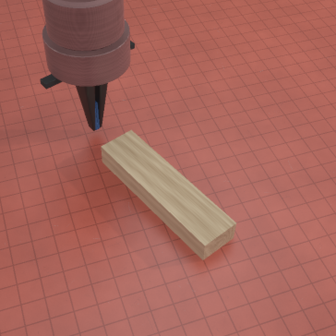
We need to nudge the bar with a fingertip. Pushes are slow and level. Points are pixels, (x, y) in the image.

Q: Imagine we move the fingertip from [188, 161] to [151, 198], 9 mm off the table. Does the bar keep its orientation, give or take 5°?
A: No
